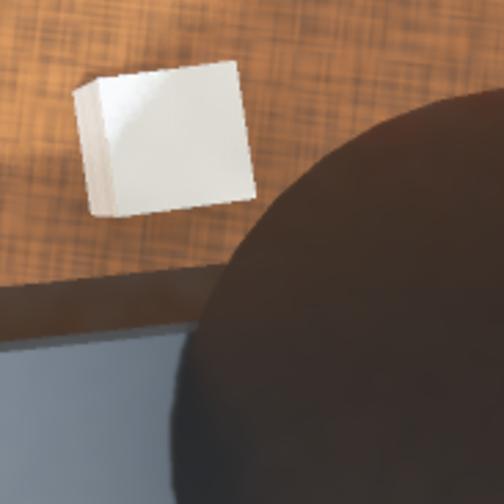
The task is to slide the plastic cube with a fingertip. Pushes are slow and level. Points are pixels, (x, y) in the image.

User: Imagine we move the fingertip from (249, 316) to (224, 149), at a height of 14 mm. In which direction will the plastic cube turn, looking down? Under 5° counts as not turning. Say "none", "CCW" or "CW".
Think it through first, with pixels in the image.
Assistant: In the image, it goes mostly up.
The center of mass is at (159, 141).
The push's line passes right of the center of mass.
Pushing up, right of the center of mass, turns it counterclockwise.
Answer: CCW
